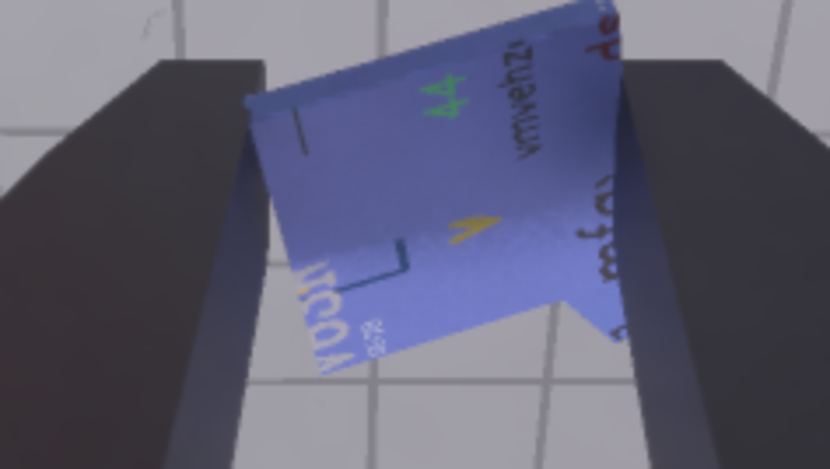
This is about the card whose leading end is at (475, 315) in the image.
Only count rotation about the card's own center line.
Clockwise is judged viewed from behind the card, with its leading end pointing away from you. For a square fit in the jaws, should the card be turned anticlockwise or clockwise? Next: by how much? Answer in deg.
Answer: 16° clockwise
